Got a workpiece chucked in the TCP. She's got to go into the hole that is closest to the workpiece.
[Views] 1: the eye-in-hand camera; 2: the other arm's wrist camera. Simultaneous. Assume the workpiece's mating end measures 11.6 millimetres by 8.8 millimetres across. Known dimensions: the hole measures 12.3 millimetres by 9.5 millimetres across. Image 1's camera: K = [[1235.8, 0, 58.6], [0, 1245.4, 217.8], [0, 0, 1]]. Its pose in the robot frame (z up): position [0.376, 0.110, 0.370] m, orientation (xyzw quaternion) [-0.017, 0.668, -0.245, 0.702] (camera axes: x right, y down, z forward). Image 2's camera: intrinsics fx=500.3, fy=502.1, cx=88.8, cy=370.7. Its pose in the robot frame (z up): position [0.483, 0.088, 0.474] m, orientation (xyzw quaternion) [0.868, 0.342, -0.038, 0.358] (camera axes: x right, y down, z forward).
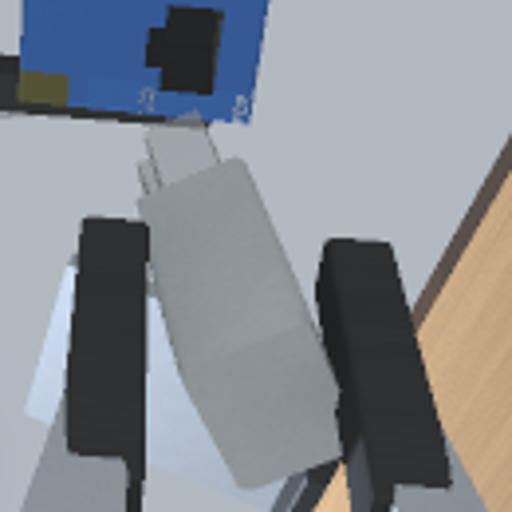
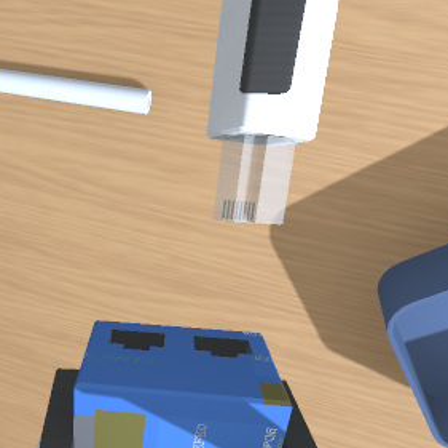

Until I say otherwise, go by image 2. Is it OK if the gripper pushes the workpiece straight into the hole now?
Not yet. Swing the workpiece's back end 12 degrees toward the camera, pivoting on its tip. Twist it 28 degrees clockwise, as seen from its back end. Shift the workpiece 0.7 mm left and 0.5 mm toward the camera. Then push it straight in.
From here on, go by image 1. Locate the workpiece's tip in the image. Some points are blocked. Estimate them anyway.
[188, 159]
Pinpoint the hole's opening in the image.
[190, 51]
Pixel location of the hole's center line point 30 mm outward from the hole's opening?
[184, 169]
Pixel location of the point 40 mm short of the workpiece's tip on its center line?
[269, 399]
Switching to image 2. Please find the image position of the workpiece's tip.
[247, 222]
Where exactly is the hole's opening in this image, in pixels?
[222, 345]
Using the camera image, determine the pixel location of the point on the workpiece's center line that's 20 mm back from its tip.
[263, 109]
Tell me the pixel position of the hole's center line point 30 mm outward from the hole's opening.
[246, 204]
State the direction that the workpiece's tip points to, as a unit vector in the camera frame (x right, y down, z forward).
[-0.06, 0.95, 0.29]
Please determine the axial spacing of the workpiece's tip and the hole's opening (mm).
26.5 mm
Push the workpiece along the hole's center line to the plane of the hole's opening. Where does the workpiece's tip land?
[225, 344]
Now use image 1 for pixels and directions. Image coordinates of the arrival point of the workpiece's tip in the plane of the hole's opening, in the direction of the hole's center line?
[193, 57]
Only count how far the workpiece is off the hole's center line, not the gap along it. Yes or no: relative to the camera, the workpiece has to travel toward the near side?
Yes
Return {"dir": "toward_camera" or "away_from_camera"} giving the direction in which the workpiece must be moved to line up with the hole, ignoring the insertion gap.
{"dir": "toward_camera"}
